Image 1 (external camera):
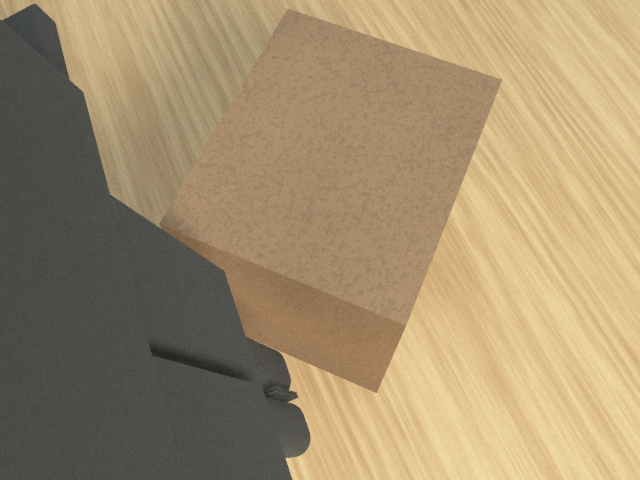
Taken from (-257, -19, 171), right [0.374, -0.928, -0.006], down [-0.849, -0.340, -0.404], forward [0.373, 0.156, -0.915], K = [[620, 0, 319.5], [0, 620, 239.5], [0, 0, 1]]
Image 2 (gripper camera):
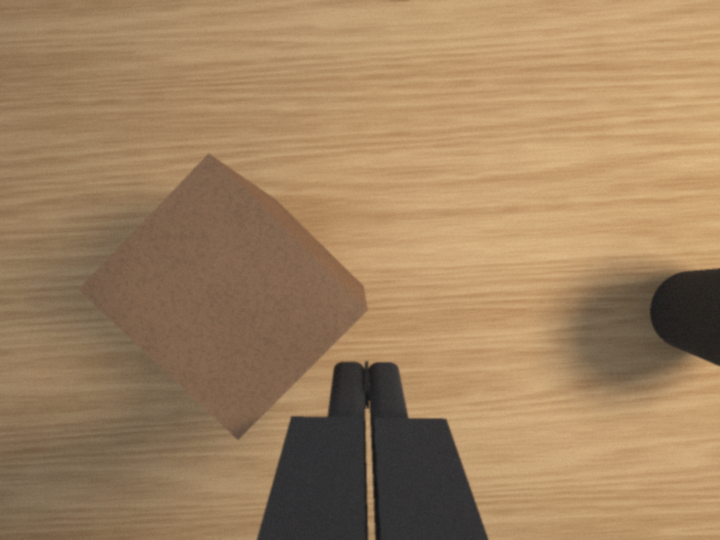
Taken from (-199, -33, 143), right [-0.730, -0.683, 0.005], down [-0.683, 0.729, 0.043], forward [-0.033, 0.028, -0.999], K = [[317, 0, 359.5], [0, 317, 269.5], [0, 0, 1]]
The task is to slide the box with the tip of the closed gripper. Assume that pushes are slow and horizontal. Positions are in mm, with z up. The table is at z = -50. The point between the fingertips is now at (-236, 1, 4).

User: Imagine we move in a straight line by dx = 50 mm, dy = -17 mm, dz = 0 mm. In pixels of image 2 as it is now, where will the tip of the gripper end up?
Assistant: (309, 265)

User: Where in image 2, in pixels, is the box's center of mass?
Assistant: (262, 287)

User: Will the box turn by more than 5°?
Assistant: Yes

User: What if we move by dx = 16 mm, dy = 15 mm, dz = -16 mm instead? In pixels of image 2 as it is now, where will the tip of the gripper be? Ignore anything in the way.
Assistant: (321, 358)

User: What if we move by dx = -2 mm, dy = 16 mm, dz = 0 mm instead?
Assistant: (344, 398)

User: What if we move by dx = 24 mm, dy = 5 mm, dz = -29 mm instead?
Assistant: (324, 326)
